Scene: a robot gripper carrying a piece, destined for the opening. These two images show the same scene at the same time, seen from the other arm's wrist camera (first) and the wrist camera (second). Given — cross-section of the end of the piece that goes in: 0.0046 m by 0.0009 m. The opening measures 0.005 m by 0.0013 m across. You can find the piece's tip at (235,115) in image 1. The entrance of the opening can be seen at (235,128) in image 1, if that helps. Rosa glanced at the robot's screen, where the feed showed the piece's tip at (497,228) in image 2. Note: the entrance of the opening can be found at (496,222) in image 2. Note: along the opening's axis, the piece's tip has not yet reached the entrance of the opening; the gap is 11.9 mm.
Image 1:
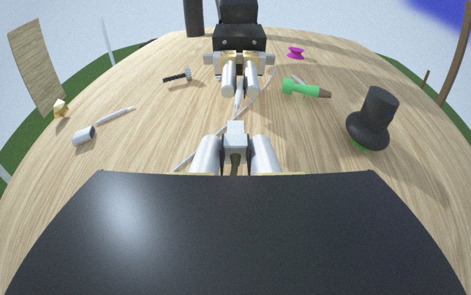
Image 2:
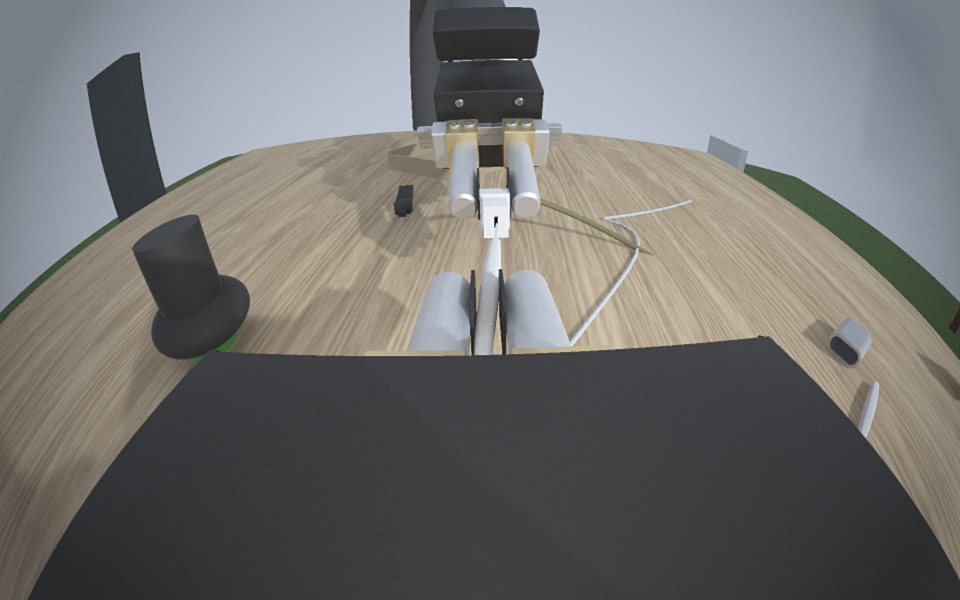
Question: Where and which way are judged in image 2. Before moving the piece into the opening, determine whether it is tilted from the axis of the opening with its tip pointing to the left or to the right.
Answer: right
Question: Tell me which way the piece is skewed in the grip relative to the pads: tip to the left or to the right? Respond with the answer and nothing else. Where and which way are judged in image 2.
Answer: right
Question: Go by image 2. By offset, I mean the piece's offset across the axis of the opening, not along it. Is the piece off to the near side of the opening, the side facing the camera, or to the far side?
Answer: near
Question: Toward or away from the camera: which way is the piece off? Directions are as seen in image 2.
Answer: Toward the camera
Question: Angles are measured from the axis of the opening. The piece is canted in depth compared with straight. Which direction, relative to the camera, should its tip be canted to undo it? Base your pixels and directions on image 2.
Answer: Away from the camera
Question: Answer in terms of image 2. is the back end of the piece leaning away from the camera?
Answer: yes
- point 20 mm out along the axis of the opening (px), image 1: (235,110)
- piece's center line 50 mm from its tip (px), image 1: (240,87)
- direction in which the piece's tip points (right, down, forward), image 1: [-0.09, 0.68, -0.72]
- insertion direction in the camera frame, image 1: [0.00, 0.76, -0.65]
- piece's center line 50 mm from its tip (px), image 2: (487,312)
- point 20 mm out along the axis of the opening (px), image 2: (498,240)
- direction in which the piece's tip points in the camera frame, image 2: [0.09, -0.62, 0.78]
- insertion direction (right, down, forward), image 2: [0.00, -0.54, 0.84]
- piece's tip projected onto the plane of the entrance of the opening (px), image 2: (495,218)
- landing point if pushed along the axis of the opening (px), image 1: (235,126)
